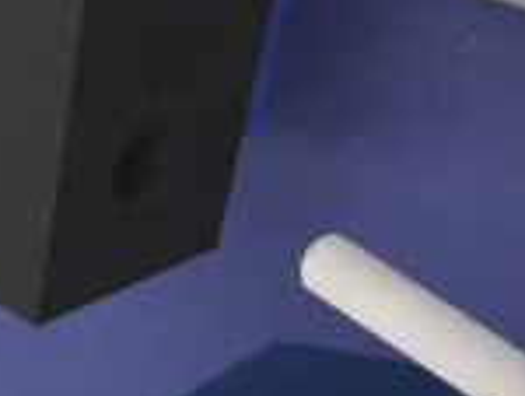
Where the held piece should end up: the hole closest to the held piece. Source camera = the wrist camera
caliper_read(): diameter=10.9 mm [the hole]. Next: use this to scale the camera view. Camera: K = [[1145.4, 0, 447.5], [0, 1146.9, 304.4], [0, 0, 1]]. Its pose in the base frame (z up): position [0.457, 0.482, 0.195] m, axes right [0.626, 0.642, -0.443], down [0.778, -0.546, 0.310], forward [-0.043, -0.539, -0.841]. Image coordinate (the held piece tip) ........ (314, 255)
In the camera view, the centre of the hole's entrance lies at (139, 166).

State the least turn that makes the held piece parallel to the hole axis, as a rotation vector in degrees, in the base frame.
[-2, 4, 3]
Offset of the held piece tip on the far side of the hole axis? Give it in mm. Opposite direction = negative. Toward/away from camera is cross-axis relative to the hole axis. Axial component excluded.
1
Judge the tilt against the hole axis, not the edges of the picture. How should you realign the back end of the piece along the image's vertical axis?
Tilt it up
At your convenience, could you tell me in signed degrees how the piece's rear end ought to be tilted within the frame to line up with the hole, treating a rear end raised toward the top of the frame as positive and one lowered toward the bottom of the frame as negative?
+5°
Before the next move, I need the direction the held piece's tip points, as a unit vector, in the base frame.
[-0.91, -0.41, -0.08]
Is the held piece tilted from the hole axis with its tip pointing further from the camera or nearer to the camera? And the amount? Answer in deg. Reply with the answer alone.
further, 2°
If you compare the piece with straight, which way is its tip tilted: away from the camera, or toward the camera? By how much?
Away from the camera, 2 degrees
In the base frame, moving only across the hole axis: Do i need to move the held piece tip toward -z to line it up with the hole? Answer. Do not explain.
no
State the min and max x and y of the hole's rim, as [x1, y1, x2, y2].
[112, 131, 165, 201]
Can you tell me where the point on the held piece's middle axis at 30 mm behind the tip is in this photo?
(496, 374)
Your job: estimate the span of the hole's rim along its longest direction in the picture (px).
77 px
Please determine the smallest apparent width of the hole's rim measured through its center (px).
43 px
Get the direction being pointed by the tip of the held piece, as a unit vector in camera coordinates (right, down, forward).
[-0.80, -0.51, 0.32]
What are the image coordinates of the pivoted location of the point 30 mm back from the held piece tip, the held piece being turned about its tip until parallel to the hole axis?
(508, 358)
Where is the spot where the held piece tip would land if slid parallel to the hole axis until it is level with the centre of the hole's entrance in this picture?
(146, 165)
